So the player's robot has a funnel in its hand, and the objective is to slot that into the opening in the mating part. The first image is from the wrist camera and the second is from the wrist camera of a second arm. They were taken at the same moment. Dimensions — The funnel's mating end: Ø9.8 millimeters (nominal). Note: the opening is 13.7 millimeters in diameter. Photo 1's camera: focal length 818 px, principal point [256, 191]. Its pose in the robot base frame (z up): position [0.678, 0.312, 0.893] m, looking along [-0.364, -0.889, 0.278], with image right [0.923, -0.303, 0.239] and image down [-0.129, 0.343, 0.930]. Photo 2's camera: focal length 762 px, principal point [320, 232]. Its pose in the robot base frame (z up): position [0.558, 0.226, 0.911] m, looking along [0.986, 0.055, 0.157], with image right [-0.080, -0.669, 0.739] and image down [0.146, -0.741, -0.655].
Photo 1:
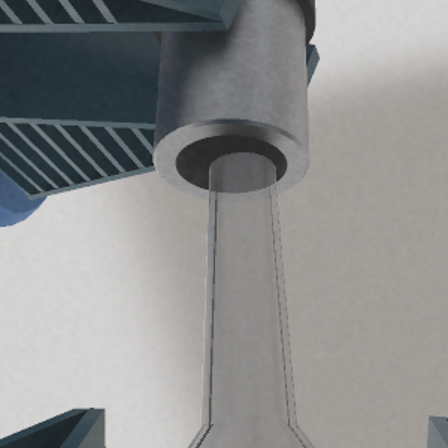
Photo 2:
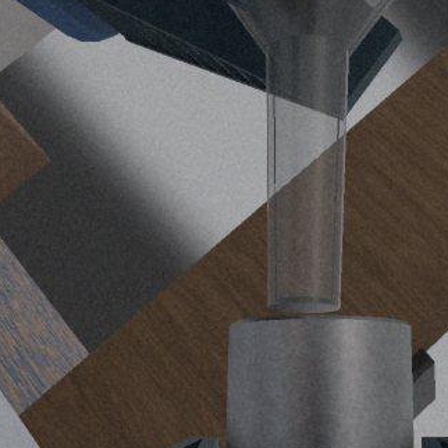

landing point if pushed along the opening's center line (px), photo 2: [303, 326]
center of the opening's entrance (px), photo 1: [231, 165]
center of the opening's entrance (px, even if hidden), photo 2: [319, 324]
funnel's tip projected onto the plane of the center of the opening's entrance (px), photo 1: [242, 156]
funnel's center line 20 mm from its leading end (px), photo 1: [246, 330]
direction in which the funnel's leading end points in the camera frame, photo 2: [-0.01, 0.97, -0.24]
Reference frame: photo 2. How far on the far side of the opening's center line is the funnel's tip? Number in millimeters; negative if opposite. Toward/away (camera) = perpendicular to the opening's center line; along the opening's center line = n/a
2.0
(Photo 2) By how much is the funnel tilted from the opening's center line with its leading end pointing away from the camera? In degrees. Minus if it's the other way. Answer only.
-2
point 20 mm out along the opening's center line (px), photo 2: [319, 144]
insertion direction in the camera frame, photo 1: [0.00, -0.87, 0.49]
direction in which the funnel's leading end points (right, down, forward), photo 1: [-0.03, -0.87, 0.49]
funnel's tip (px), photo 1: [242, 170]
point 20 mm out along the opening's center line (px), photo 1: [228, 320]
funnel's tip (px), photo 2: [304, 308]
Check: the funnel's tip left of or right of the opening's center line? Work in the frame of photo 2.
left
